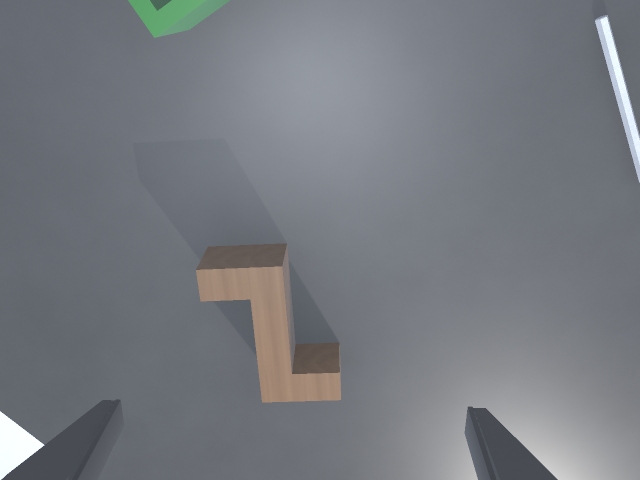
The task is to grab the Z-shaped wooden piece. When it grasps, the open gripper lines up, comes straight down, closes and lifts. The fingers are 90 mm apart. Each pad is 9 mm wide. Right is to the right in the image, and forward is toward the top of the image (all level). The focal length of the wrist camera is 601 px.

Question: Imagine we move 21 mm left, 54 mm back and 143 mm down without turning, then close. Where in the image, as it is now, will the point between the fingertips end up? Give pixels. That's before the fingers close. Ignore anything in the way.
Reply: [273, 321]

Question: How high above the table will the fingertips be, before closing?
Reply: 12 mm

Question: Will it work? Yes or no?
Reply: Yes

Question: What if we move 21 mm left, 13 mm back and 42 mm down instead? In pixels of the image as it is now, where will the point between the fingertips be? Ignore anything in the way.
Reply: [239, 365]

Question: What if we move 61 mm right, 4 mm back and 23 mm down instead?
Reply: [504, 379]
